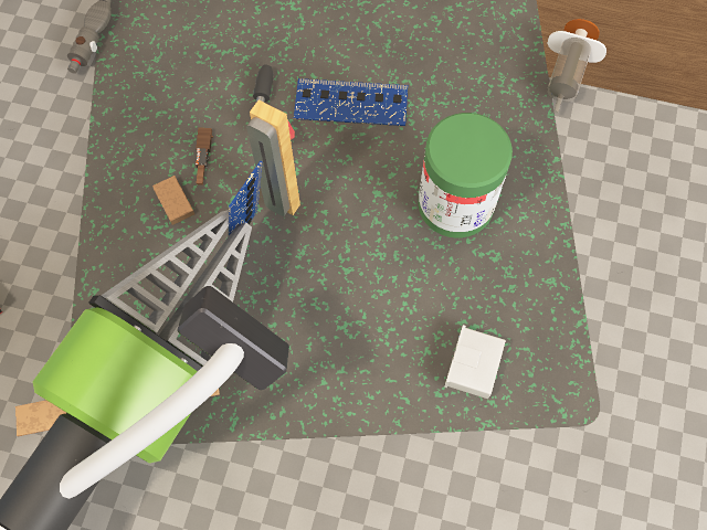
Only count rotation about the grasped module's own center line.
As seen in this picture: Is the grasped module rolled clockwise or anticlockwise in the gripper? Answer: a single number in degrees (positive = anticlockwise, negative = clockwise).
25.9
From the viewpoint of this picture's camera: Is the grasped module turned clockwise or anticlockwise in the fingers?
Anticlockwise
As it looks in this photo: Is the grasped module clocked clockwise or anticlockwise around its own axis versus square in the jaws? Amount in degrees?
25.9 deg anticlockwise
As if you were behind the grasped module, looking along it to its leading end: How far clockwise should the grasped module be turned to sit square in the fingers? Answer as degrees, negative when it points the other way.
25.9
